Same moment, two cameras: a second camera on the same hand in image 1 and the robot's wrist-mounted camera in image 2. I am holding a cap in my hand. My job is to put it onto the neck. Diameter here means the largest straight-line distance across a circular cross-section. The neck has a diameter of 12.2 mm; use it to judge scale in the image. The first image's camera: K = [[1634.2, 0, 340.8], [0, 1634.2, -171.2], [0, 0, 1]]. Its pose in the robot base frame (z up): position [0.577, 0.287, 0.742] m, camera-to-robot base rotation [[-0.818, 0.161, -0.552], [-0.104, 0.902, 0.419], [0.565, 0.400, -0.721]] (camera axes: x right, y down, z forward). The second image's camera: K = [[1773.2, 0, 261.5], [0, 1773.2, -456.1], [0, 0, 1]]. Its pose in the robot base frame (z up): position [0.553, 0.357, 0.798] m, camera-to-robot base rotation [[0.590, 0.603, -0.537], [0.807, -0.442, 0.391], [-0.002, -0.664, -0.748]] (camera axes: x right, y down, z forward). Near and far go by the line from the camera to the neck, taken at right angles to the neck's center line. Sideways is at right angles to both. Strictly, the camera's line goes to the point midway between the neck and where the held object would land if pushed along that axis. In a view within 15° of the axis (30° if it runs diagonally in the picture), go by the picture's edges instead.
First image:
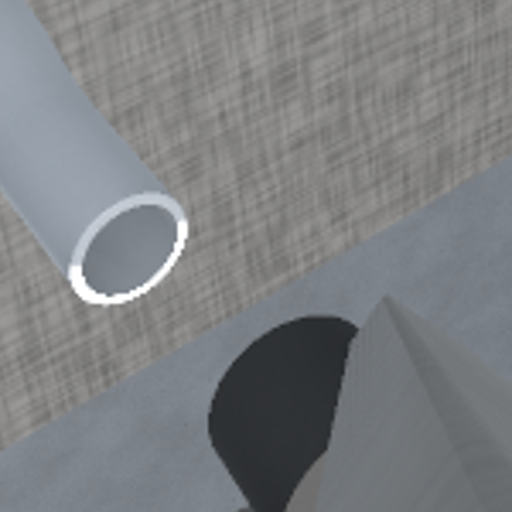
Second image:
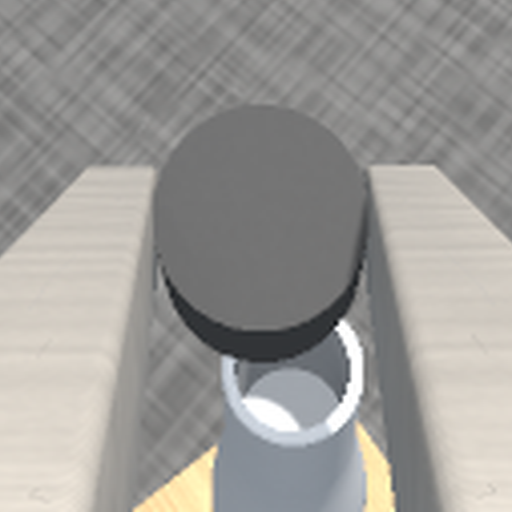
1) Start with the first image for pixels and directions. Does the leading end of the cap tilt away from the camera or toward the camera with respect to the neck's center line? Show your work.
If it were straight, the cap would be seen about 55° from end-on
It's seen about 48° from end-on
Its back end leans 55 - 48 = 7° toward the camera, so its leading end points away from the camera
So: Away
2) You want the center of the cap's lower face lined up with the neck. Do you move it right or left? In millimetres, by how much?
Left, 2.8 mm
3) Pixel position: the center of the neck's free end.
(130, 250)
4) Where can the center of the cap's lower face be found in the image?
(290, 392)
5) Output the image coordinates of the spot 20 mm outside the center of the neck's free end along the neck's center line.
(244, 391)
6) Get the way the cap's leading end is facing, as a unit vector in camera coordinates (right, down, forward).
[-0.47, -0.33, 0.81]
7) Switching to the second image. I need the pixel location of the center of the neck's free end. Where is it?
(292, 368)
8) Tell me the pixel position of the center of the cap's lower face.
(262, 255)
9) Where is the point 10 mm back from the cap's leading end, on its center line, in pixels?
(261, 225)
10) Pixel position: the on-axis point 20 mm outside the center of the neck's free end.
(295, 285)
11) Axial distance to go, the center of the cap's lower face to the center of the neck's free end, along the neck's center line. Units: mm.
23.1 mm
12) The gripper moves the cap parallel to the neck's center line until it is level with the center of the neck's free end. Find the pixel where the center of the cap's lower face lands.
(262, 353)
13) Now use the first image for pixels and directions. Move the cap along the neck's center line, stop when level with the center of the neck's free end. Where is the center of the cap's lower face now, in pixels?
(155, 230)
